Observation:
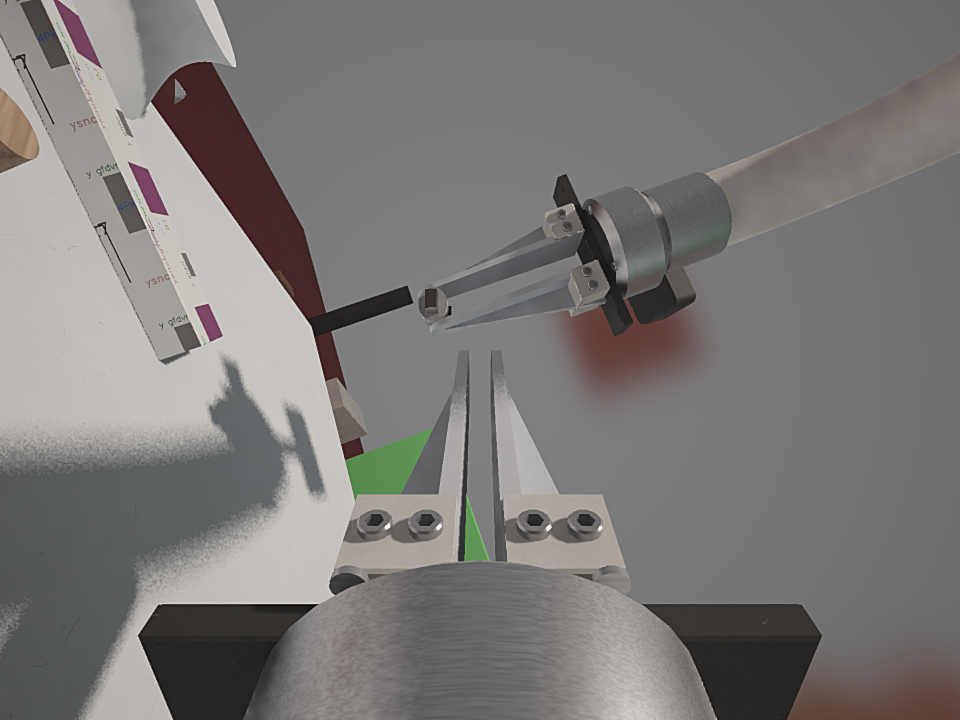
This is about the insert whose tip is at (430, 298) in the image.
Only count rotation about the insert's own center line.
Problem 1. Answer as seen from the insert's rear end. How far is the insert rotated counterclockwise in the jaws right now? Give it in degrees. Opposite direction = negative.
+19
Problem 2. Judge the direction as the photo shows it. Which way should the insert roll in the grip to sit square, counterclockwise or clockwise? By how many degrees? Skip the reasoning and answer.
19° counterclockwise
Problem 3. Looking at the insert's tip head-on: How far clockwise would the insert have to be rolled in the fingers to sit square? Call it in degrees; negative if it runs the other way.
-19
